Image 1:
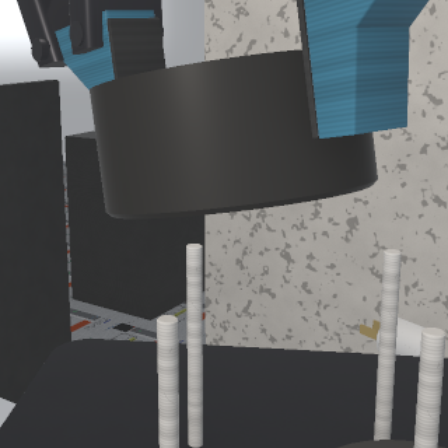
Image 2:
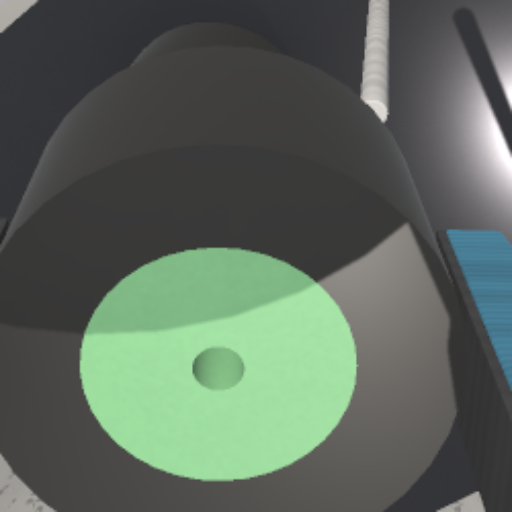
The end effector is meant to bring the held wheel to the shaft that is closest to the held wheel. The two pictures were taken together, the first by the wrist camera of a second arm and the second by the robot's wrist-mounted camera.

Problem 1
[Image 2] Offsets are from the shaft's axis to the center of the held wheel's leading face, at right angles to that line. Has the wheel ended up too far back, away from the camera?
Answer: Yes
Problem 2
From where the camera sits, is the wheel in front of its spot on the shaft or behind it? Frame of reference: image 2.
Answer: behind
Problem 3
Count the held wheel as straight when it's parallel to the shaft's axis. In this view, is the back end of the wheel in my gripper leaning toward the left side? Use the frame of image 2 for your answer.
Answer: No
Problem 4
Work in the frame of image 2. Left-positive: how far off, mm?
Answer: 15.2 mm
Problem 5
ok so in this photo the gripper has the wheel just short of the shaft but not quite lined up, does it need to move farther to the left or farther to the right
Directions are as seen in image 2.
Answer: farther to the right
